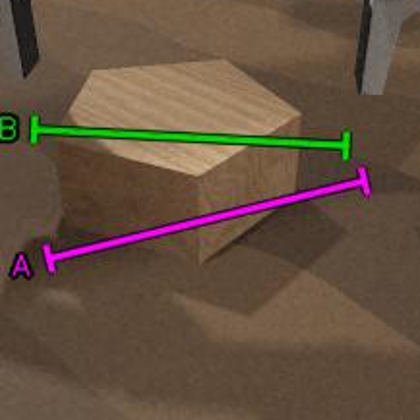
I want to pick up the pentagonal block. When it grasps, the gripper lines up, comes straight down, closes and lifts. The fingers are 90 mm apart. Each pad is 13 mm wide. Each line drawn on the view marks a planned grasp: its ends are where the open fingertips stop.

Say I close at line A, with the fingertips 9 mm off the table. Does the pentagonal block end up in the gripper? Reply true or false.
false
